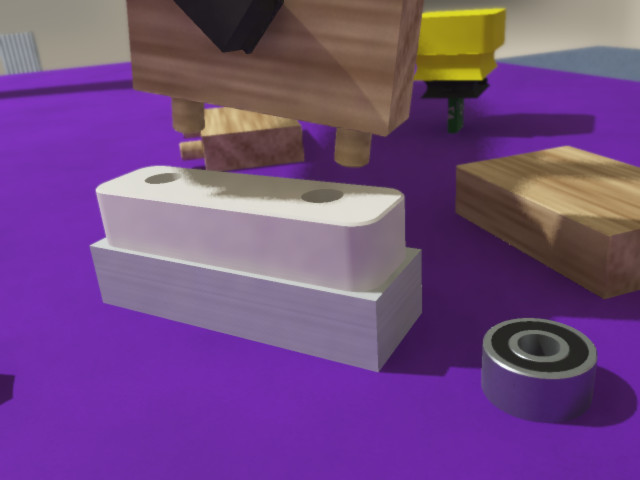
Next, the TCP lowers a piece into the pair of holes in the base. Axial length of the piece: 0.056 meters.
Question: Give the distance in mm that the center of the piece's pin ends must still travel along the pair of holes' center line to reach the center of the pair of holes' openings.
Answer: 6.5 mm
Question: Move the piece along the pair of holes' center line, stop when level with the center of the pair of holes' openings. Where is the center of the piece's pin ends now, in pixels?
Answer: (268, 169)
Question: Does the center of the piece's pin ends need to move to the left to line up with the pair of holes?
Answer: Yes
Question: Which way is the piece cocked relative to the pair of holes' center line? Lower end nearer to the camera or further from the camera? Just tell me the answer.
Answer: Further
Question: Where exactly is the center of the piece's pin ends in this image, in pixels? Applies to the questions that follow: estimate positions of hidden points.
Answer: (266, 144)
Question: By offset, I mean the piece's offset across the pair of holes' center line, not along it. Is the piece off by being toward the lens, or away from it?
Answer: Away from the lens, 12.2 mm.
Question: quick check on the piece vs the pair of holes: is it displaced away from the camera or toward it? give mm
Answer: away from the camera, 12.2 mm
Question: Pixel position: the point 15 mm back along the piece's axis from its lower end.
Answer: (267, 86)
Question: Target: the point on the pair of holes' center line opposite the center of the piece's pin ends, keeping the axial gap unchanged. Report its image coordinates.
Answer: (233, 160)
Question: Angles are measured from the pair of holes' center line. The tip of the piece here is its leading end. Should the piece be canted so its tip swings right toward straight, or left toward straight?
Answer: Right
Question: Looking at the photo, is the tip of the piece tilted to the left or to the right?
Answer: To the left.
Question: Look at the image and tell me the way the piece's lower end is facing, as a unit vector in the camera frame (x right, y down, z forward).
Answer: [-0.06, 0.89, 0.46]
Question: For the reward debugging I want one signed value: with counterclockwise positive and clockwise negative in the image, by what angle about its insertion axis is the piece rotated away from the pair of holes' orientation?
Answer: 5°
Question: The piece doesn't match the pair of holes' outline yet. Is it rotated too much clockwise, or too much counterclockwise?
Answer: It's rotated too much counterclockwise.
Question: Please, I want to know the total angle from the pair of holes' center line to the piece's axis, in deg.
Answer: 9
